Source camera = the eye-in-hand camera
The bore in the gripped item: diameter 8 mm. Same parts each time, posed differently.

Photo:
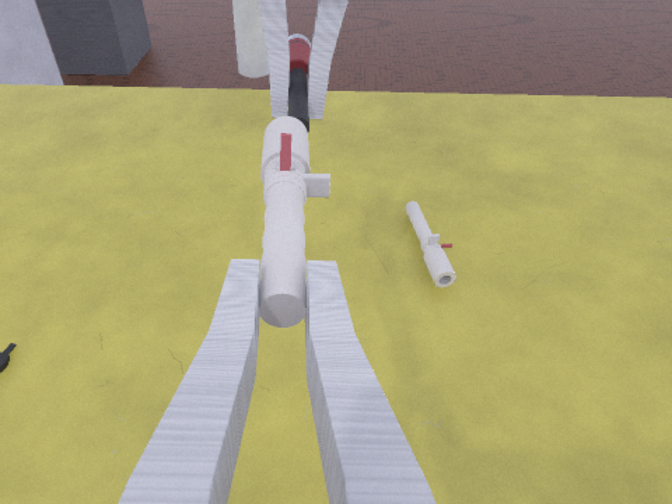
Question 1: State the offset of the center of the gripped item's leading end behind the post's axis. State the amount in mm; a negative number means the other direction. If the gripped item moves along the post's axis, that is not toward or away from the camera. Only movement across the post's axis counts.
-0.4
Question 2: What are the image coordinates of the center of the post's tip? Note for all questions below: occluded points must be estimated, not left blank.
(298, 128)
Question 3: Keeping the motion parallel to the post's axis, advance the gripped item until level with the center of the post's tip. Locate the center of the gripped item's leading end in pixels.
(286, 127)
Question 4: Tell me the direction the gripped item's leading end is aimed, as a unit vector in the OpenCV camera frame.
[0.01, -0.68, 0.73]

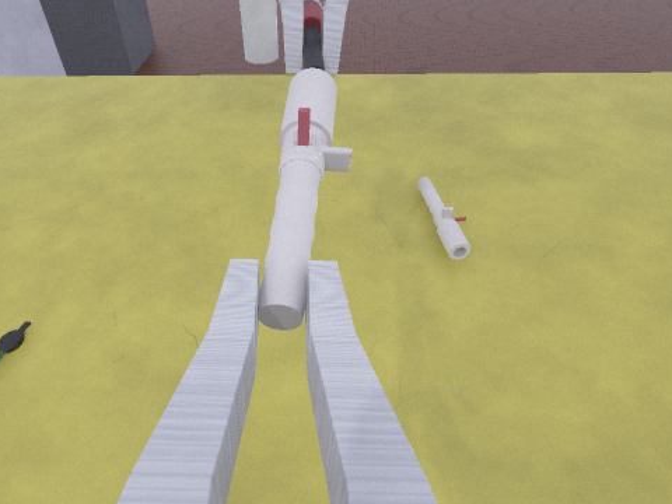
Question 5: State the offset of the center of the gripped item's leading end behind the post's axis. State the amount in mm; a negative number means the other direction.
-2.8
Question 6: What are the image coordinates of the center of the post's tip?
(314, 77)
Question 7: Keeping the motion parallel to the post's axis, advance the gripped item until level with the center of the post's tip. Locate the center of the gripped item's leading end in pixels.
(311, 69)
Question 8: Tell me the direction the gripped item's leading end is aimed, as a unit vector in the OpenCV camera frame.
[0.12, -0.81, 0.57]

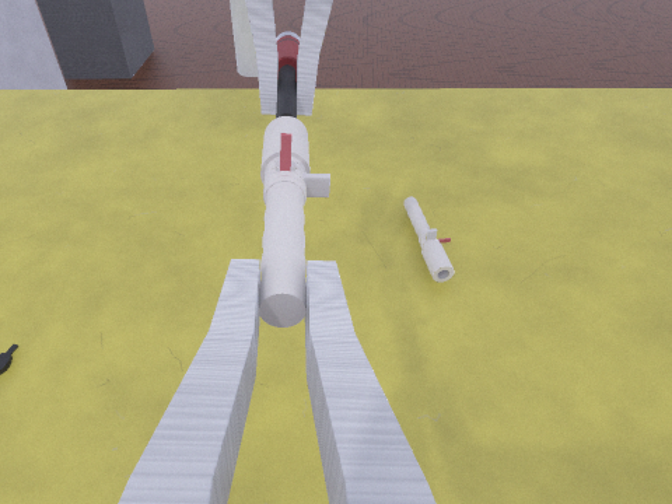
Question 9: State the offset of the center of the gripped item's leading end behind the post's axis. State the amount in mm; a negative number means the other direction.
0.0
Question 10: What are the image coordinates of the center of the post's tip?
(286, 124)
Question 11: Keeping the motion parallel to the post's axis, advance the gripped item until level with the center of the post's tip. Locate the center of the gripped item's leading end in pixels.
(286, 124)
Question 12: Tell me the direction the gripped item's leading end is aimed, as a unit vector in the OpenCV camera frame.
[0.01, -0.68, 0.73]

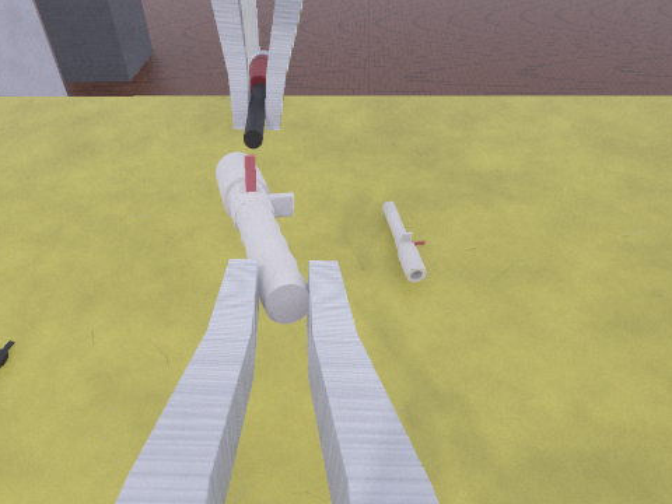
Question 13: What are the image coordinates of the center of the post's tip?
(253, 139)
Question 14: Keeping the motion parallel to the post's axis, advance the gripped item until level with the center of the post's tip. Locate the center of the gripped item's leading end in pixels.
(242, 138)
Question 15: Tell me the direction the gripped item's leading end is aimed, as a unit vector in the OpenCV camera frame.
[-0.20, -0.54, 0.82]

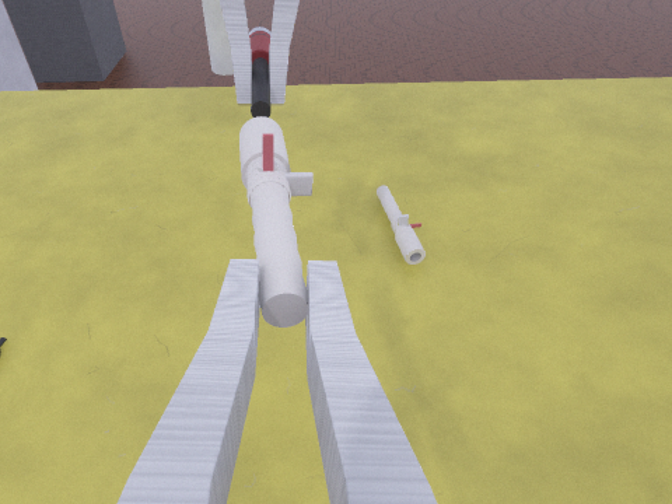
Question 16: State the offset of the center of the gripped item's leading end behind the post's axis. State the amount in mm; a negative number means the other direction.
-1.7
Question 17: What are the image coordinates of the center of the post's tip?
(260, 111)
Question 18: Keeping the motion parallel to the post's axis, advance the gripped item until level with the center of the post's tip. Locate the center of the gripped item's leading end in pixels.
(260, 106)
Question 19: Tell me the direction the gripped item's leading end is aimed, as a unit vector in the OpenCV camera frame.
[-0.09, -0.68, 0.73]

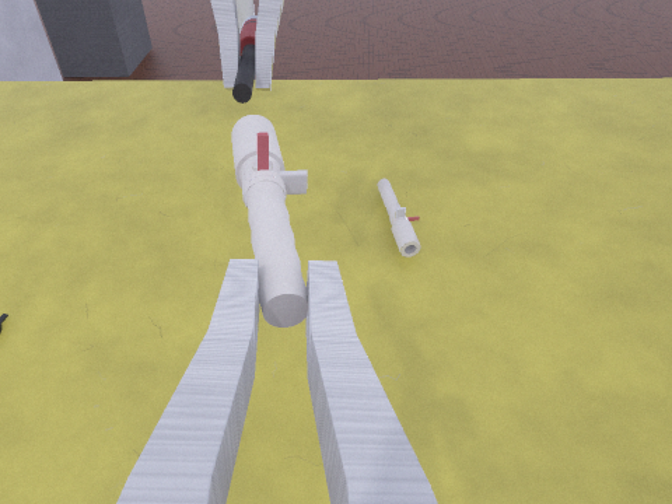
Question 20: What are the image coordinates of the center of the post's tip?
(242, 93)
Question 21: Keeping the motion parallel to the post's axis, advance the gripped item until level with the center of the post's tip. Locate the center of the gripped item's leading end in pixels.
(259, 94)
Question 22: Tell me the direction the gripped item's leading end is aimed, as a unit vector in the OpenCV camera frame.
[-0.12, -0.68, 0.72]

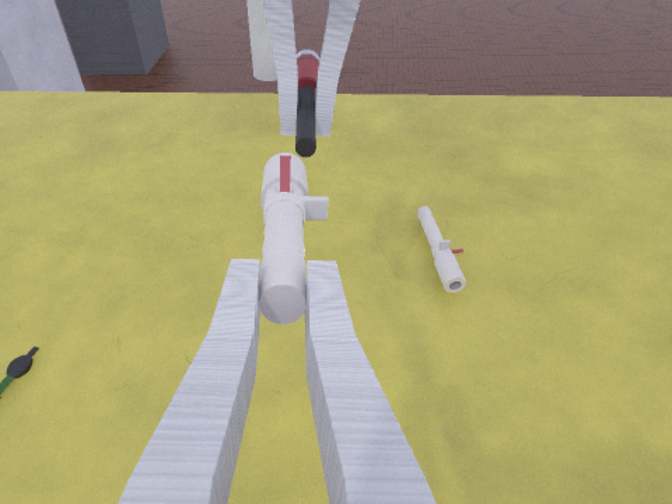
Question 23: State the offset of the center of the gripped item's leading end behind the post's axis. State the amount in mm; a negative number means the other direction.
4.0
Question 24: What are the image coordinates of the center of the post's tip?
(305, 147)
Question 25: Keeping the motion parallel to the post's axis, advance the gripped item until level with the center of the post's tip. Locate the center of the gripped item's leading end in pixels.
(286, 157)
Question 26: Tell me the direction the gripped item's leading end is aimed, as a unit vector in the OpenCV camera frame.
[0.01, -0.55, 0.84]

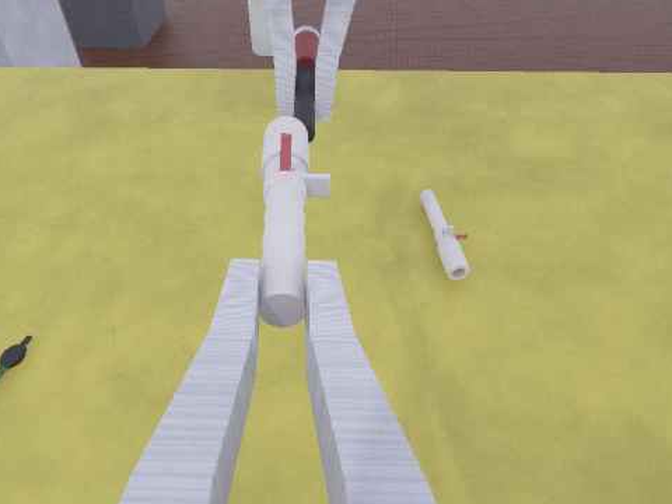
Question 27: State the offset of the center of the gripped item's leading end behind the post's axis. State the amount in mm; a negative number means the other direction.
-0.5
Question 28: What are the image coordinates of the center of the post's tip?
(303, 134)
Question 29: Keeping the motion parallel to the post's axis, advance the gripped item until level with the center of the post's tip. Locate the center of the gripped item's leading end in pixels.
(286, 132)
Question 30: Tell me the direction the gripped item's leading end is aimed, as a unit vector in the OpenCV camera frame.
[0.01, -0.68, 0.73]
